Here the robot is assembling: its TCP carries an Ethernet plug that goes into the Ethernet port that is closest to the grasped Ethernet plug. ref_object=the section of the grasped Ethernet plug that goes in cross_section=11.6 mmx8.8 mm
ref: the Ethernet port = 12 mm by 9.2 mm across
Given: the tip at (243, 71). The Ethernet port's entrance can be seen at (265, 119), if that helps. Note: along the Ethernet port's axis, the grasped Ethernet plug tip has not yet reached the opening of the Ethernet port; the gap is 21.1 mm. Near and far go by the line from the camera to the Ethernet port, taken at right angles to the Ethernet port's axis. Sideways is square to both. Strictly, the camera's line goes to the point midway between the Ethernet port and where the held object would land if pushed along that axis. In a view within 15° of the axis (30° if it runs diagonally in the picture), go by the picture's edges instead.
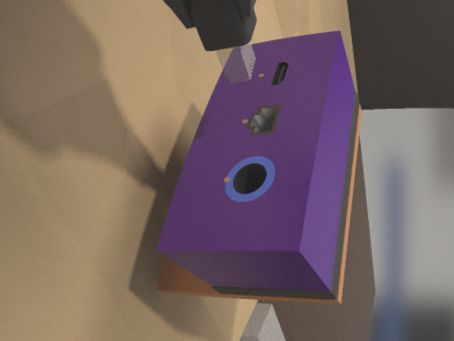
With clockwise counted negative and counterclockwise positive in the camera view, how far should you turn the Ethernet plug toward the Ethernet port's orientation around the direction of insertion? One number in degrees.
-6°

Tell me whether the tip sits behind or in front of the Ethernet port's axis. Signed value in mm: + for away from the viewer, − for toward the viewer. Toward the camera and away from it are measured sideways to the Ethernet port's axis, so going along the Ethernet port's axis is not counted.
3.4

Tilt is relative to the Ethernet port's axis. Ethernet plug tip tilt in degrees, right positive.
-7

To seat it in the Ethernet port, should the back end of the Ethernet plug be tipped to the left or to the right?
left

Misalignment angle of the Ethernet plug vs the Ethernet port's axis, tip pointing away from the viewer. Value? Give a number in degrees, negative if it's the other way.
4

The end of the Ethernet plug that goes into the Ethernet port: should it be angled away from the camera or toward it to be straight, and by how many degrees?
Toward the camera, 4°

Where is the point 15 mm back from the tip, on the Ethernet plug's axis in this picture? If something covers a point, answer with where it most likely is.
(231, 35)

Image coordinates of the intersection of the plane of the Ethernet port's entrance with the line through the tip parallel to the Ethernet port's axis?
(265, 112)

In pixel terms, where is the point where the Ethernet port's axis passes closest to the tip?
(243, 77)

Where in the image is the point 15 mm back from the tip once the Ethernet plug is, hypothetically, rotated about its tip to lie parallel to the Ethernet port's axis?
(225, 36)
